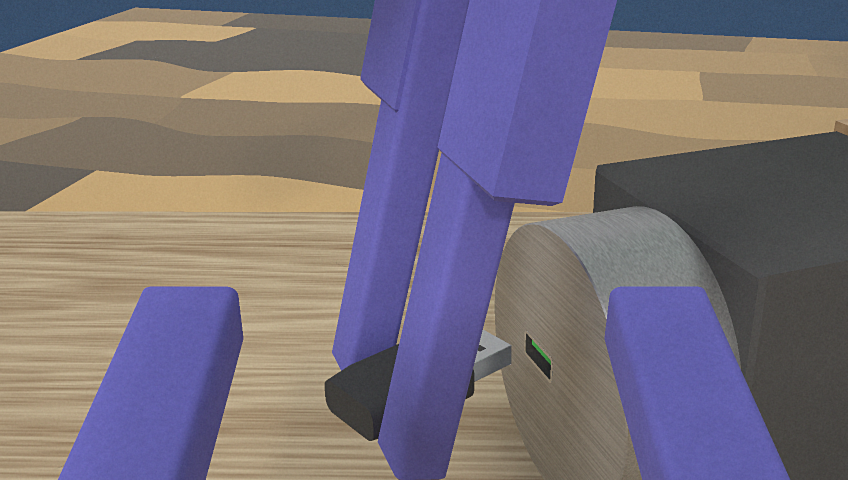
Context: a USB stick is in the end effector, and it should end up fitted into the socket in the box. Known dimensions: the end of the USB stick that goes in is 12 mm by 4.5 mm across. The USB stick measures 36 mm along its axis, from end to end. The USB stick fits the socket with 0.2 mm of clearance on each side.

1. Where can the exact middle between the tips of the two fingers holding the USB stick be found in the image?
(382, 412)
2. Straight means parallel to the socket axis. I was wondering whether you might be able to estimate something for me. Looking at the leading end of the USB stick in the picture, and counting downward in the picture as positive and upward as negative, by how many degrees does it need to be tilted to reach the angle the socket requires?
+11°
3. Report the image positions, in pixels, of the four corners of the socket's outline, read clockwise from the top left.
(526, 332), (551, 360), (550, 380), (525, 352)
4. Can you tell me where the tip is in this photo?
(491, 343)
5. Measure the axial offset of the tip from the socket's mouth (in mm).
12.8 mm
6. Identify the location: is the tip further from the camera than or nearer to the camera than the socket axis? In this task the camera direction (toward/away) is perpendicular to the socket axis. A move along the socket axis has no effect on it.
Nearer
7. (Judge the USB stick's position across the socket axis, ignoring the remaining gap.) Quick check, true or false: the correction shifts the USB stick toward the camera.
False
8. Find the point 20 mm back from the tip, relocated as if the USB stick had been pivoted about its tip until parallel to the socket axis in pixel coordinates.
(398, 361)
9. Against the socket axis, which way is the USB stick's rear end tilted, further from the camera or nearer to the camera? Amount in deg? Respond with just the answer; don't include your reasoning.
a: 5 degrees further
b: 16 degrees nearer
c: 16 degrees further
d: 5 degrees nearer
b
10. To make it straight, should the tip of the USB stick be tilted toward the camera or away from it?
The tip should be tilted 16° toward the camera.
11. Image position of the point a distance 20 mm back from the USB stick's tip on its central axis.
(415, 378)
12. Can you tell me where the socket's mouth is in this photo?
(538, 356)
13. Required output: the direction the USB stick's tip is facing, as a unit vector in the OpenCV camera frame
[0.77, -0.28, 0.57]
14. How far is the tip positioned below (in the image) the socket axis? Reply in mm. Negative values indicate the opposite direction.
-4.5
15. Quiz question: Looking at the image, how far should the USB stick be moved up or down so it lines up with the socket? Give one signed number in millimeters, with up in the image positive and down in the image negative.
-4.5 mm
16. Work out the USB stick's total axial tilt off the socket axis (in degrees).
20 degrees
